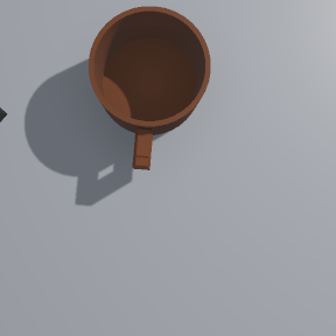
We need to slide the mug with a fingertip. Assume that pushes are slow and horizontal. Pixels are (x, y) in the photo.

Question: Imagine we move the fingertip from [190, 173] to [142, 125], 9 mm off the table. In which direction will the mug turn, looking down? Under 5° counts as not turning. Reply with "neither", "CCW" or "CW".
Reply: CW
